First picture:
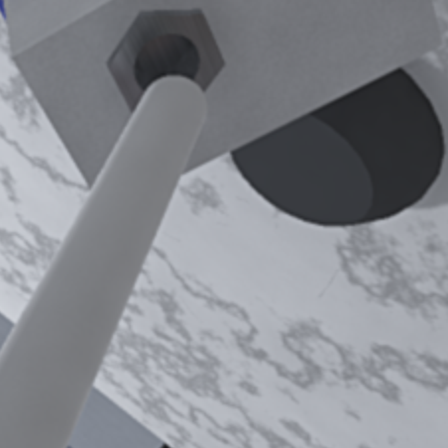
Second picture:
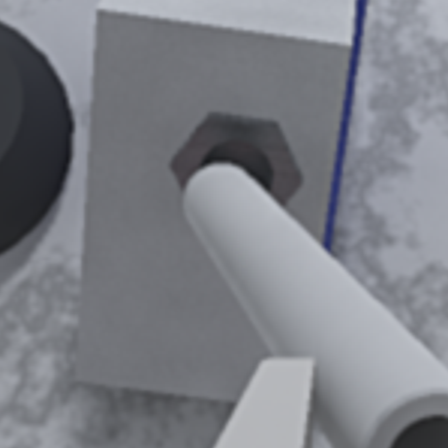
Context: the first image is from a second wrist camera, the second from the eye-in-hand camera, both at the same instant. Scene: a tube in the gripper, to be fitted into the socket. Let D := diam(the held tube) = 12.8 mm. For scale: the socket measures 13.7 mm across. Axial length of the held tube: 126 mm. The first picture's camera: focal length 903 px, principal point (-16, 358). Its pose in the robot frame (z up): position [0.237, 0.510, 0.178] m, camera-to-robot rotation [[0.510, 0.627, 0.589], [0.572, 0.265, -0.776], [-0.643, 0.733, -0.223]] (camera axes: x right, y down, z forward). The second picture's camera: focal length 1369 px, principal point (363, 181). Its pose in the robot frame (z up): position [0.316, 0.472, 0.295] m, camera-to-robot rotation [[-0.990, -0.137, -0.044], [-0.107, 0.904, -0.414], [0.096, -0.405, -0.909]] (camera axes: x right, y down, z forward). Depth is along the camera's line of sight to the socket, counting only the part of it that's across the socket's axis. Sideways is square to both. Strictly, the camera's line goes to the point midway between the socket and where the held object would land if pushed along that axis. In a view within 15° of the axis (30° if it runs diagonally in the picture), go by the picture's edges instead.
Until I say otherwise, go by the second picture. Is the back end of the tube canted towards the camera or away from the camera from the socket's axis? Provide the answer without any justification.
towards
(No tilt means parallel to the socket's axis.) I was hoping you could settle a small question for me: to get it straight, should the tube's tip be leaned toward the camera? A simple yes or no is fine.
Yes
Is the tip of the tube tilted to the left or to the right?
The tip is tilted to the left.
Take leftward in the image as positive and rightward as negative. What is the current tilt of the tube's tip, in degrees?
10°
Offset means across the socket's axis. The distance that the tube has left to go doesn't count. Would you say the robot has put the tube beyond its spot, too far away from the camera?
No
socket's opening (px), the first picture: (166, 66)
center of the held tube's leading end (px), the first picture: (174, 107)
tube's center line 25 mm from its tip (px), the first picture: (145, 165)
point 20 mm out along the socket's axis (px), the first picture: (186, 111)
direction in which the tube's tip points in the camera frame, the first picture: [0.35, -0.61, 0.71]
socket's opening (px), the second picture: (236, 174)
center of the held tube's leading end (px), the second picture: (220, 201)
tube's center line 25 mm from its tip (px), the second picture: (243, 229)
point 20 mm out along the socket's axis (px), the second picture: (223, 227)
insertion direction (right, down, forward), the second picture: [0.02, -0.44, 0.90]
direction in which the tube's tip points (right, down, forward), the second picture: [-0.24, -0.16, 0.96]
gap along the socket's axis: 14 mm
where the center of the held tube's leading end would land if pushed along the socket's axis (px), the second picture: (230, 164)
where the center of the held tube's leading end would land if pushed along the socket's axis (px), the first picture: (161, 75)
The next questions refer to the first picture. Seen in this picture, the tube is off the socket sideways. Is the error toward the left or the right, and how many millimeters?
Toward the left, 2 mm
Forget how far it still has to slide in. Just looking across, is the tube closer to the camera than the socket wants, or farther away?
farther away
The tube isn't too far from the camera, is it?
Yes, it is.
